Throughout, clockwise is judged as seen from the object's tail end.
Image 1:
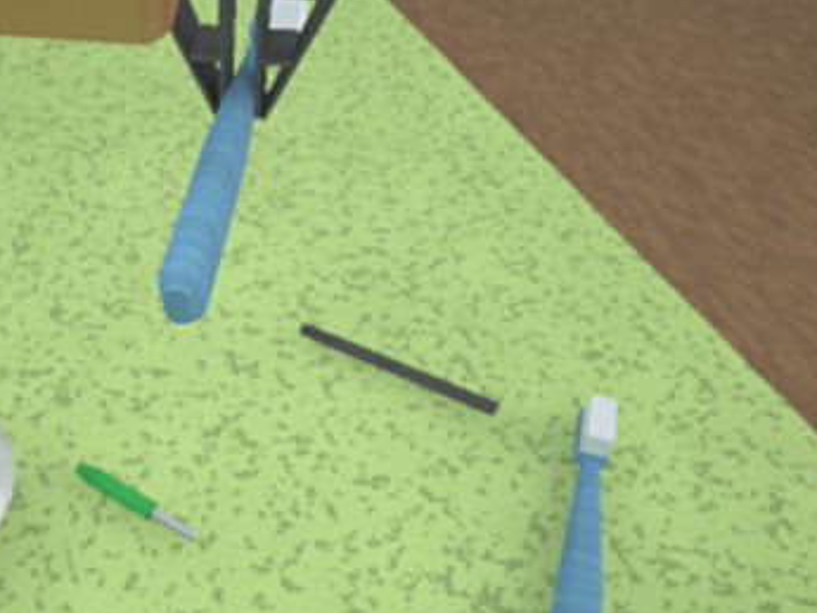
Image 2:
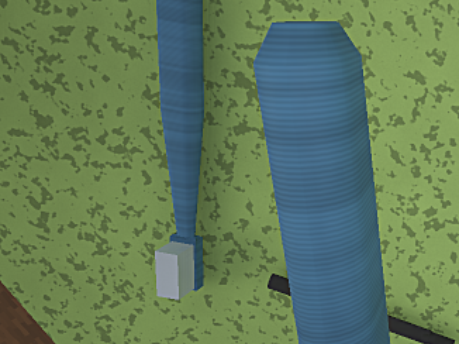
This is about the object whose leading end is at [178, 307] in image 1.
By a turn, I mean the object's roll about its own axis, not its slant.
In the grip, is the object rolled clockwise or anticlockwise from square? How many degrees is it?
Clockwise, 7°
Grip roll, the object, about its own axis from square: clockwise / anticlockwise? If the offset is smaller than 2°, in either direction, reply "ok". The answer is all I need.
Clockwise
